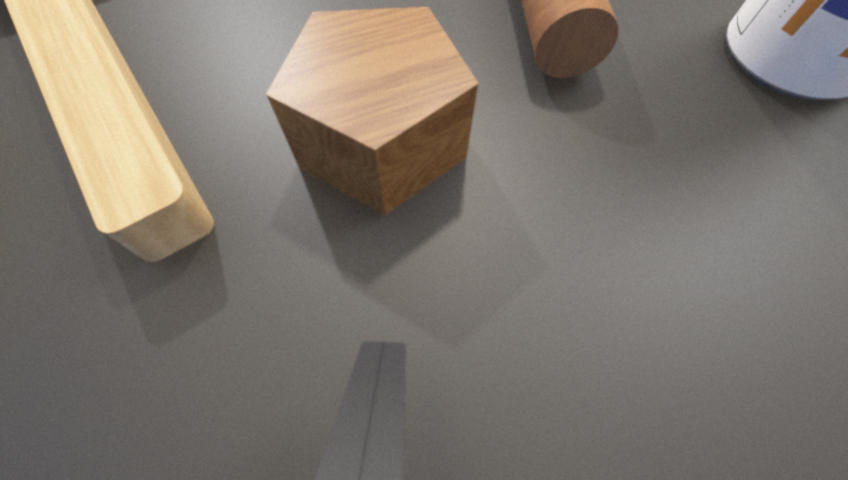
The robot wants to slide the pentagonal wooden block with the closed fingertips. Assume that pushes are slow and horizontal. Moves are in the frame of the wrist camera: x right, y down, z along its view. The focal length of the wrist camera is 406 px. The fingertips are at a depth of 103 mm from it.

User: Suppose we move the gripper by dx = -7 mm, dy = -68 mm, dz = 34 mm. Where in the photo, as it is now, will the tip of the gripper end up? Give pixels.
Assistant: [375, 125]

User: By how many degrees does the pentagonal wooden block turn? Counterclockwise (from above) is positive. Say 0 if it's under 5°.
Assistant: 0

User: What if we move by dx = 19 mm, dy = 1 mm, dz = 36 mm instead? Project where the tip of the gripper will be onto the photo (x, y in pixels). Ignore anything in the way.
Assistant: [450, 327]
